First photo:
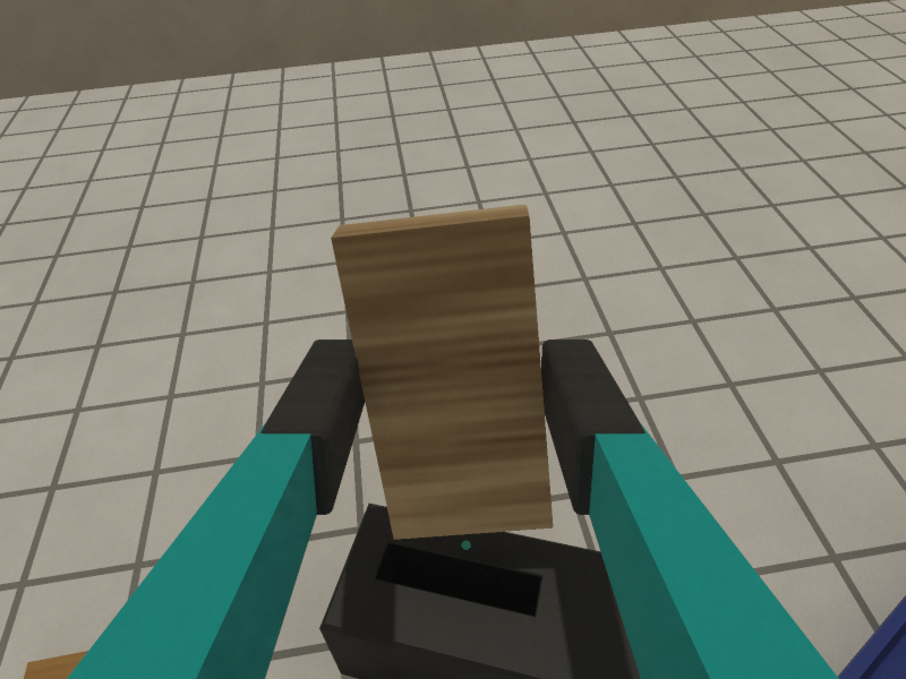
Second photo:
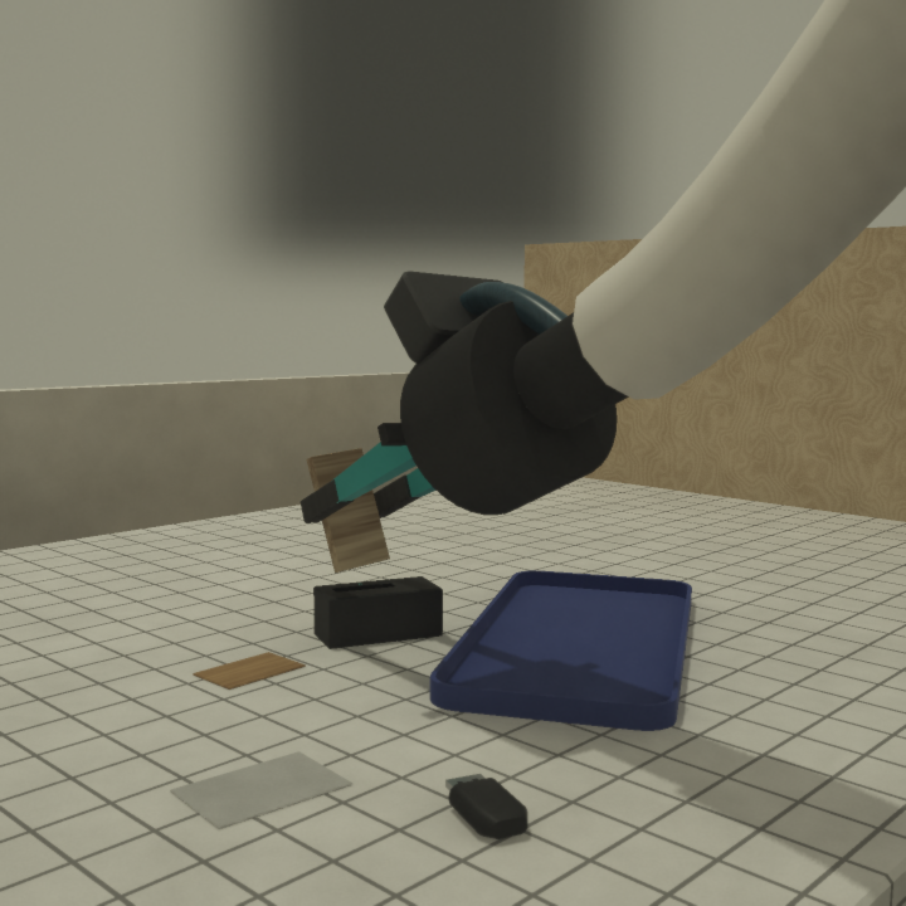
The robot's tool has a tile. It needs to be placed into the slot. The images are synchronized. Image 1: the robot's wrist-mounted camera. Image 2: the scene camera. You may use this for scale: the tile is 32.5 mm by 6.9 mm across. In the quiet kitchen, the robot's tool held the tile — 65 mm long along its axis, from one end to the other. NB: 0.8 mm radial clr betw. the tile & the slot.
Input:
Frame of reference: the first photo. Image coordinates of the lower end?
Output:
(472, 522)
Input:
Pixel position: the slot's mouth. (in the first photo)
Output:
(457, 577)
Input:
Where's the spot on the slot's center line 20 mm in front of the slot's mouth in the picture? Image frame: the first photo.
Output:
(453, 529)
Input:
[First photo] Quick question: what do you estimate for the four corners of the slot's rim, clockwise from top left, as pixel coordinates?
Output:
(387, 542), (541, 576), (534, 615), (375, 577)
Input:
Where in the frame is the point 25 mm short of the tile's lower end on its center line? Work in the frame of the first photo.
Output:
(458, 421)
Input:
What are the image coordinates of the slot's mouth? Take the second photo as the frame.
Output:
(364, 587)
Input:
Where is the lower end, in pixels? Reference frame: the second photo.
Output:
(362, 566)
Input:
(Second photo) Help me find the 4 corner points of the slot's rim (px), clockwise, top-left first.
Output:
(331, 588), (390, 582), (396, 586), (336, 592)
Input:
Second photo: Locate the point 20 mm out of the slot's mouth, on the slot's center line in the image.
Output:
(364, 551)
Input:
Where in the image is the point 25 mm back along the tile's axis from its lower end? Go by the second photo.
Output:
(351, 522)
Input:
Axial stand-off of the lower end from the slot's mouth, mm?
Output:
10.1 mm
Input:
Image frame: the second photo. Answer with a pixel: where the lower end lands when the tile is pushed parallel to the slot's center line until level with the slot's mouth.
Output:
(362, 583)
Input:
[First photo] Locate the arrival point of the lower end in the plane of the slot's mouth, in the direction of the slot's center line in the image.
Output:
(474, 546)
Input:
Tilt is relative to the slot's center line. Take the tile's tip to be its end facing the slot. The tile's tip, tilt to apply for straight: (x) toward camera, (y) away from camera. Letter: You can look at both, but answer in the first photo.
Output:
y
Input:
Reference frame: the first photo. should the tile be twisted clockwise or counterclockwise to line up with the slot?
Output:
clockwise
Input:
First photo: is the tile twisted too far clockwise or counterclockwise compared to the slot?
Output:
counterclockwise
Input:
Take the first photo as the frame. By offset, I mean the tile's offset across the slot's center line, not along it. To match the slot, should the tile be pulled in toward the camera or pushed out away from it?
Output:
Pulled in
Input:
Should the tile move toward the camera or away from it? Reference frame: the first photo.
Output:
toward
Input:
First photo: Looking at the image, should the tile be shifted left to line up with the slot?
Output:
Yes
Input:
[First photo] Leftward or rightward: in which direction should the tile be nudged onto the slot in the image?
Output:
Leftward
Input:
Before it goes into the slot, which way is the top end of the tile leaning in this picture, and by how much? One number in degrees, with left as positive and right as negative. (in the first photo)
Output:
3°
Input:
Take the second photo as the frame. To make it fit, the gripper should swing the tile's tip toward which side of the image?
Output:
Left
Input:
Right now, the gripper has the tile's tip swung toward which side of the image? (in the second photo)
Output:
Right
